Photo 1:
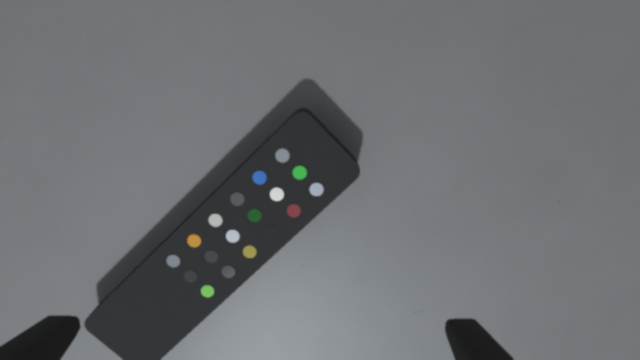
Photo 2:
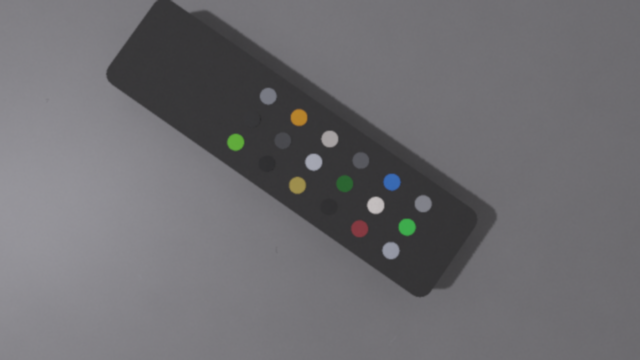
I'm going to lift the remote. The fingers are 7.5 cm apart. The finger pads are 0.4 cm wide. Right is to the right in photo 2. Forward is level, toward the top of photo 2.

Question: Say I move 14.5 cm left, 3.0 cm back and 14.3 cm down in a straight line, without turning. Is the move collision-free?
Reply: Yes
